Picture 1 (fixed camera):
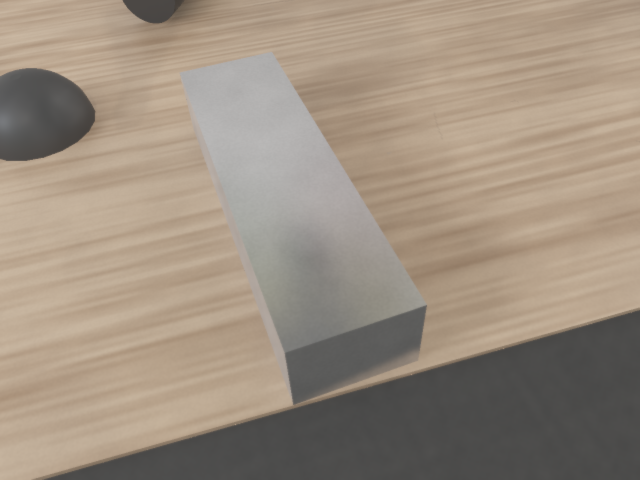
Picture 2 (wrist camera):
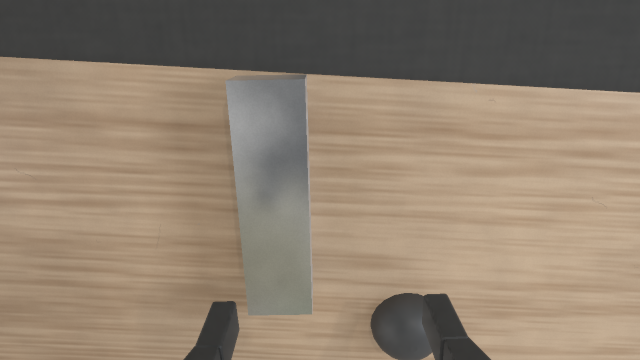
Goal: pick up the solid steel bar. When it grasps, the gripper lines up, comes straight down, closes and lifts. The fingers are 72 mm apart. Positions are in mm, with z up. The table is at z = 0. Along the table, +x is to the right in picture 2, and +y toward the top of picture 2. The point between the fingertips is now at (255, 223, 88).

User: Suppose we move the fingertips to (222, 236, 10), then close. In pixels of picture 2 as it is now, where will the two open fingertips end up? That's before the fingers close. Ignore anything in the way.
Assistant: (203, 205) and (330, 200)

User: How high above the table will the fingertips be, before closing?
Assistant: 10 mm

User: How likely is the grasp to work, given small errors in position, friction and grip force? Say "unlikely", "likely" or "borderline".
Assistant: likely

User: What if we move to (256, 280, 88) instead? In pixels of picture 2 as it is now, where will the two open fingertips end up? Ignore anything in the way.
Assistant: (227, 178) and (438, 170)

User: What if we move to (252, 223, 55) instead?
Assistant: (245, 269) and (398, 263)

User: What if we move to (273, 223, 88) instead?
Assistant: (283, 315) and (467, 309)

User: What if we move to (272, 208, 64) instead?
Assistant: (286, 306) and (443, 301)

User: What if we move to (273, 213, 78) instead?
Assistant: (285, 319) and (455, 313)
